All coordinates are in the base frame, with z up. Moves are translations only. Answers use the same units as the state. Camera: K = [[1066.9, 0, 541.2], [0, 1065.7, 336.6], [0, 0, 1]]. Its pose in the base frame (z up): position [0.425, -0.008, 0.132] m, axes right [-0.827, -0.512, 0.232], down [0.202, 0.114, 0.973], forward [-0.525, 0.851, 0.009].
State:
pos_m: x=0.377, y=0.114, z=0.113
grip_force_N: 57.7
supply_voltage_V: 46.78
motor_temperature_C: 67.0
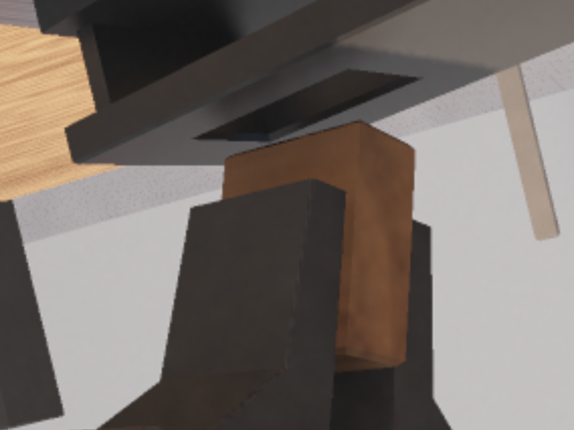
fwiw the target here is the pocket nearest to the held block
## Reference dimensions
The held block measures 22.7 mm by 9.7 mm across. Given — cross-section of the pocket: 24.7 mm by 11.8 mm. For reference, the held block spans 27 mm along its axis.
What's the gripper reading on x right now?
0.377 m
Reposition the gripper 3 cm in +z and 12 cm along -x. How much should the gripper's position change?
x=-0.120, y=0.000, z=0.030
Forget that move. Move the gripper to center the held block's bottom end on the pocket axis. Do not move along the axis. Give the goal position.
x=0.378, y=0.112, z=0.113
